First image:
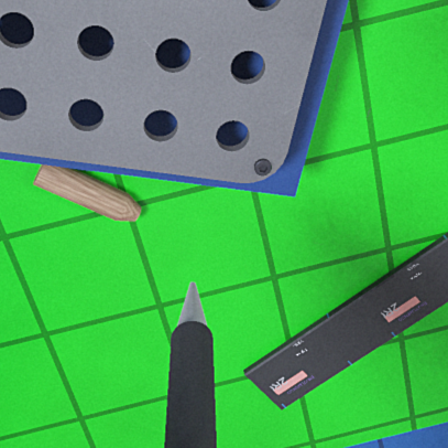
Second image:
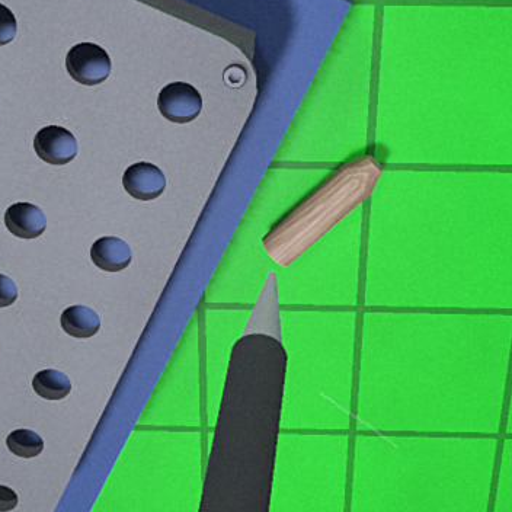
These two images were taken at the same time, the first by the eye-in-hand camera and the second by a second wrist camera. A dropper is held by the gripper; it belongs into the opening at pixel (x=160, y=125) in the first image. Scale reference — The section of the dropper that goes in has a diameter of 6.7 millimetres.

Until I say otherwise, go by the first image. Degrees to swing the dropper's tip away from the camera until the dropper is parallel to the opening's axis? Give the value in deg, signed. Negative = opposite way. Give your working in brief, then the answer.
Tip at (192, 284)
30 mm back along its center line: (191, 378)
If it were straight, that would be at (204, 387)
The difference has a component of 10.4 px toward the camera
At about 4.4 px/mm, that's 10.4 / 4.4 = 2.4 mm
Its rear end leans asin(2.4 / 30) = 5° that way, so its tip points away from the camera
Answer: -5
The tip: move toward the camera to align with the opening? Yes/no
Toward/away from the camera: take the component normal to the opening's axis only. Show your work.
The first image: tip at (192, 284), opening at (160, 125)
The second image: tip at (272, 274), opening at (144, 181)
Let g be the gap along the axis, d the offset away from the first image's camera, and s the offset to the right in the first image
s ≈ 4.1 mm
In the first image it looks 34.5 mm out along the axis: 0.39 g + 0.92 d - 0.03 s = 34.5
In the second image it looks 8.5 mm out along the axis: 0.48 g - 0.12 d - 0.87 s = 8.5
Solving: g = 31.2 mm, d = 24.4 mm
Answer: yes
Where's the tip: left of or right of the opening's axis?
right
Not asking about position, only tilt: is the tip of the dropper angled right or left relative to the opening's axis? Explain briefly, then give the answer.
Tip at (192, 284)
30 mm back along its center line: (191, 378)
If it were straight, that would be at (204, 387)
The difference has a component of 11.9 px left
At about 5.73 px/mm, that's 11.9 / 5.73 = 2.1 mm
Its rear end leans asin(2.1 / 30) = 4° that way, so its tip points right
Answer: right
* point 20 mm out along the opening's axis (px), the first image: (162, 162)
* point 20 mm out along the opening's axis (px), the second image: (127, 235)
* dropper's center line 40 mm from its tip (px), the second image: (239, 476)
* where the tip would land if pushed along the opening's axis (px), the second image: (273, 184)
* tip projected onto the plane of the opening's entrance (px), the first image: (184, 211)
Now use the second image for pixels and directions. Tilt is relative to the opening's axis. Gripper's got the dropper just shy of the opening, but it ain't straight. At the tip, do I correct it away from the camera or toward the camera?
Away
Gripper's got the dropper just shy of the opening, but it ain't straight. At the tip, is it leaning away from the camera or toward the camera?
Toward
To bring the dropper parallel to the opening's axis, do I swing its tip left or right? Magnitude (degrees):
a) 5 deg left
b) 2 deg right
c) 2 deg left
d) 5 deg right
a
